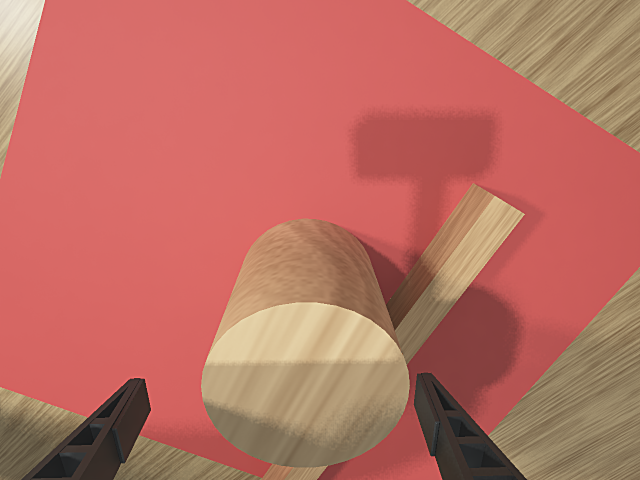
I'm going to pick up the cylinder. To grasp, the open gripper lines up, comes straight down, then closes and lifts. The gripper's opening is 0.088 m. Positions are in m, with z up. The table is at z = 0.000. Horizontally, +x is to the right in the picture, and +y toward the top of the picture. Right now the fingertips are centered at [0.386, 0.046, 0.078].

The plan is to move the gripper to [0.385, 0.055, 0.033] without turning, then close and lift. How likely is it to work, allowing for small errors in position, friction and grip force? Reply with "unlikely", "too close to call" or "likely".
too close to call
